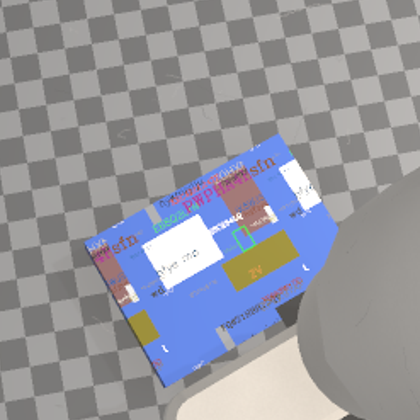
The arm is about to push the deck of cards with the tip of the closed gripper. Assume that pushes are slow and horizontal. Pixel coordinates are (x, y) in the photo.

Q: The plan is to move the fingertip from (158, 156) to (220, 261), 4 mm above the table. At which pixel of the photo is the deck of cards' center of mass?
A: (222, 259)

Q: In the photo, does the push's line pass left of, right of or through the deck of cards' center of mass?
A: Through it

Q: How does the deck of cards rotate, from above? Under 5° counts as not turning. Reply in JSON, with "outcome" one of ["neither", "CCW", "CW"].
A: {"outcome": "neither"}
